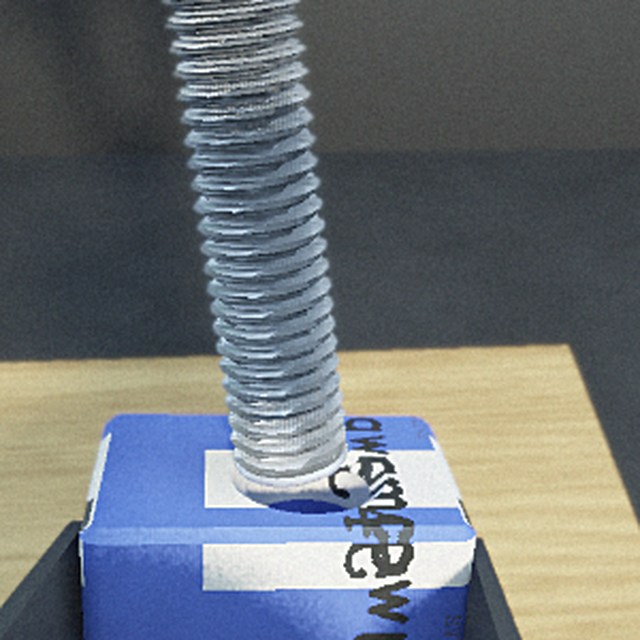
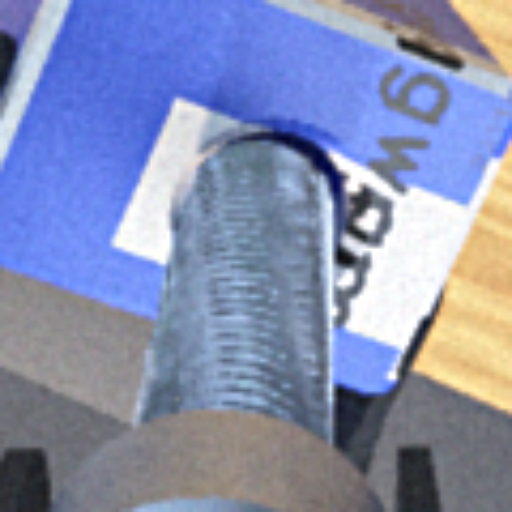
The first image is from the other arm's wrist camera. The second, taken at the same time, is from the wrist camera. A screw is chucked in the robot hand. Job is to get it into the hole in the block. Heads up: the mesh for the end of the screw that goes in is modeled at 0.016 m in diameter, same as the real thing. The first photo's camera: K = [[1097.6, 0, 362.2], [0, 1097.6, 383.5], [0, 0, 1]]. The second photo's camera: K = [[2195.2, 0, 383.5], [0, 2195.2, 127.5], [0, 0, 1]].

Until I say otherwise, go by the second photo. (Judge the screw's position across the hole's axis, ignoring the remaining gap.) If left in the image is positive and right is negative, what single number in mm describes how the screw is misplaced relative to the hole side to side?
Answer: +1.3 mm
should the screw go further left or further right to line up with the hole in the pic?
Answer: further right
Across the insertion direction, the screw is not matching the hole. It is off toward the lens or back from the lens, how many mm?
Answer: Toward the lens, 2.0 mm.
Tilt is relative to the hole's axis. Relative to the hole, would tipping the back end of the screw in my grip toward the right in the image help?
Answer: Yes
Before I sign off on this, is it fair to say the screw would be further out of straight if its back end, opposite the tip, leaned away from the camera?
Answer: No
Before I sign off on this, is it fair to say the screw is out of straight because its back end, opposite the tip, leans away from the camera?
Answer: No
